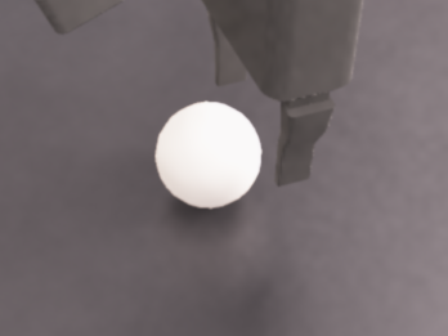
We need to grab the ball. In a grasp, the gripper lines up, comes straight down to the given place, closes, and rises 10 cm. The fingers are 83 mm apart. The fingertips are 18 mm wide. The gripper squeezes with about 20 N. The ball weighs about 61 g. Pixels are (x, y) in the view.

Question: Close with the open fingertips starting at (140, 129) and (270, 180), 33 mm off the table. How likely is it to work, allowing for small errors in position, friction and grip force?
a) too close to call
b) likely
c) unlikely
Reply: b
